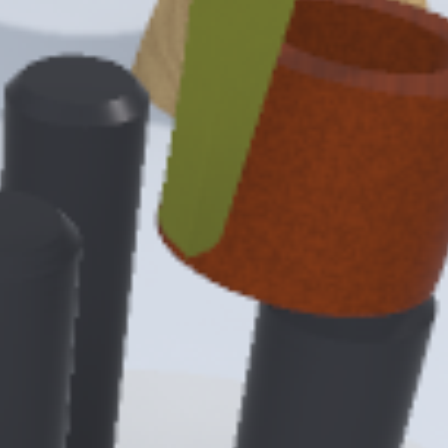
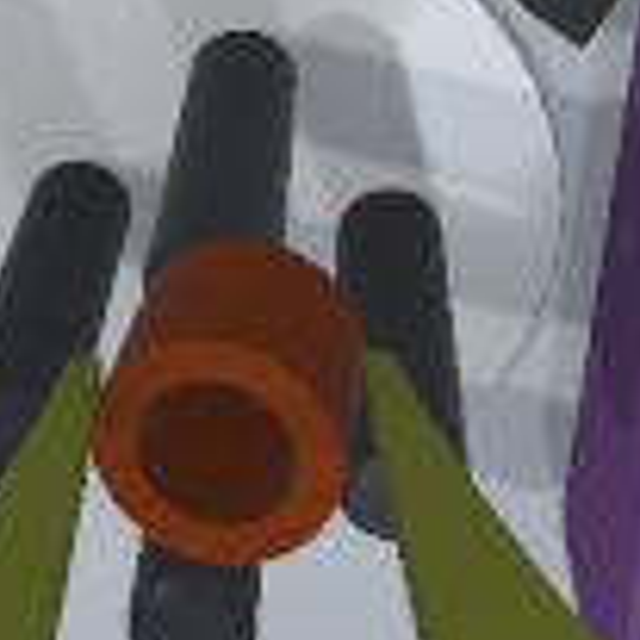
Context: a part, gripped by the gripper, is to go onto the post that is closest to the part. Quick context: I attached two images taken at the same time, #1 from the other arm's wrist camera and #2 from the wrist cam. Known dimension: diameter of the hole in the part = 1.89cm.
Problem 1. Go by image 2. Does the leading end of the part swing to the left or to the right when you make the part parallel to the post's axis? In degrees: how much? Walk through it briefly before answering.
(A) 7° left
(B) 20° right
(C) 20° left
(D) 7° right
Leading end at [250, 340]
20 mm back along its center line: [217, 446]
If it were straight, that would be at [239, 449]
The difference has a component of 22.5 px to the left
At about 8.91 px/mm, that's 22.5 / 8.91 = 2.5 mm
Its rear end leans asin(2.5 / 20) = 7° that way, so its leading end points to the right
Answer: A
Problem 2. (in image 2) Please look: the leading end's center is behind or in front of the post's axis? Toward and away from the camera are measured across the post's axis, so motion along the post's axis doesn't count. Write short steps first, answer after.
Image 2: leading end at [250, 340], post at [210, 299]
Image 1: leading end at [296, 248], post at [352, 279]
Let g be the gap along the axis, d the offset away from image 2's camera, and s the offset to the right in image 2
s ≈ 5.7 mm
In image 2 it looks 4.1 mm out along the axis: 0.56 g + 0.83 d - 0.02 s = 4.1
In image 1 it looks 2.1 mm out along the axis: 0.88 g + 0.36 d - 0.32 s = 2.1
Solving: g = 3.3 mm, d = 2.9 mm
Answer: behind
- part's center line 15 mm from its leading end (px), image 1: [337, 102]
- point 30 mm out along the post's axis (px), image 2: [186, 462]
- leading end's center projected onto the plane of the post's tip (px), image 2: [252, 324]
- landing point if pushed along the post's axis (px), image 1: [290, 277]
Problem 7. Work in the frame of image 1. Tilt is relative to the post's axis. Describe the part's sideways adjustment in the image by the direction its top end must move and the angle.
Left, 5°
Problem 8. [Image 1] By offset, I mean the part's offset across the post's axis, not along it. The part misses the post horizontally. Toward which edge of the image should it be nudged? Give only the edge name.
right
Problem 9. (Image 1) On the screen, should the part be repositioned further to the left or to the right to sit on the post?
It should be repositioned further to the right.
